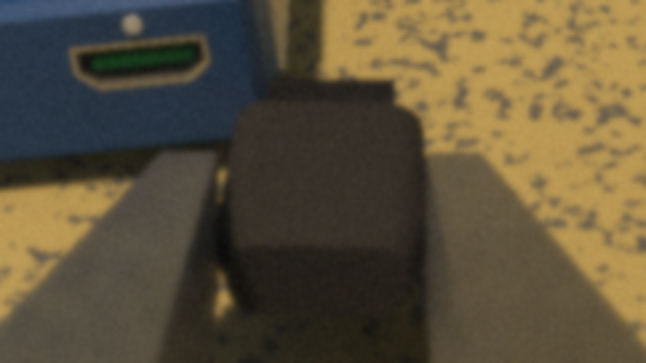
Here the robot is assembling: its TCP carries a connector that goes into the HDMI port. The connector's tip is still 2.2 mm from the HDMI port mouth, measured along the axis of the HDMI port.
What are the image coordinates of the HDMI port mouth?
[141, 63]

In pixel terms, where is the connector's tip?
[332, 94]

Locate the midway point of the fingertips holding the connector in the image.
[322, 215]

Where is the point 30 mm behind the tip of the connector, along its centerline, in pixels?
[319, 254]

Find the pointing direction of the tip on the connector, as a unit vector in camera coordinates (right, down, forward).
[0.04, -0.39, 0.92]

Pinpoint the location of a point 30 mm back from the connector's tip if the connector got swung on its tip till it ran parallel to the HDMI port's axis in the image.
[331, 276]

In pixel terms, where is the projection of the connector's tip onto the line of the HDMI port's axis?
[139, 74]

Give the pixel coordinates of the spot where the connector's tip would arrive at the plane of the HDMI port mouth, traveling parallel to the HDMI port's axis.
[332, 83]

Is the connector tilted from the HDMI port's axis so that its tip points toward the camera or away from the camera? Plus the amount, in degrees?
away, 5 degrees

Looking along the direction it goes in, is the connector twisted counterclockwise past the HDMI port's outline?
No.

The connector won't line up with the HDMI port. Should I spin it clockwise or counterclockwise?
Spin it 7° counterclockwise.

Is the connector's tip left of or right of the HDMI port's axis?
right

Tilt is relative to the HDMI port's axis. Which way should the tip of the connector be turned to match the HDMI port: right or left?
Left
